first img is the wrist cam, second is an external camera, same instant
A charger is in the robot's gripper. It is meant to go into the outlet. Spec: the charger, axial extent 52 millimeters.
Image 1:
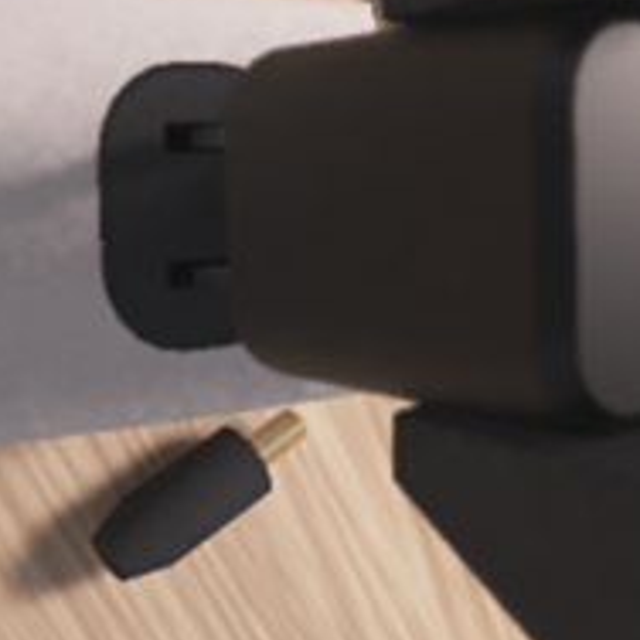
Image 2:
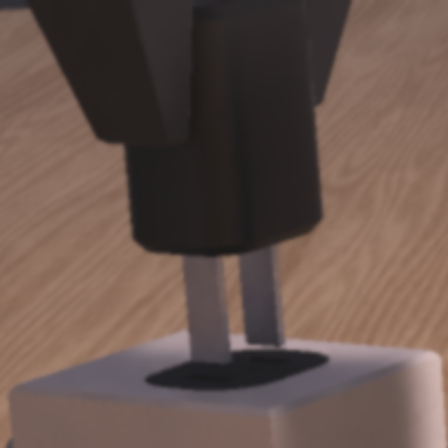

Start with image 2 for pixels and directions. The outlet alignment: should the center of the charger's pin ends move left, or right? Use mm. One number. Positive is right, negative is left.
-0.3
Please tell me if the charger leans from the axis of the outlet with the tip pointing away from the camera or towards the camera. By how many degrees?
0 degrees
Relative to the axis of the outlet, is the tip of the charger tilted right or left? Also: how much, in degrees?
0 degrees
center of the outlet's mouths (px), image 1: [203, 205]
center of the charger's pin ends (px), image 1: [219, 206]
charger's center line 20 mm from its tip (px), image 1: [351, 209]
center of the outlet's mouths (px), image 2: [237, 368]
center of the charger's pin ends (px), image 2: [238, 354]
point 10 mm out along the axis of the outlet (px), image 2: [232, 301]
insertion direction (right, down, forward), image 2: [0.06, 0.96, 0.26]
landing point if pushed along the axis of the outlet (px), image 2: [240, 369]
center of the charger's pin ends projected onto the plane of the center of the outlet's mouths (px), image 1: [207, 206]
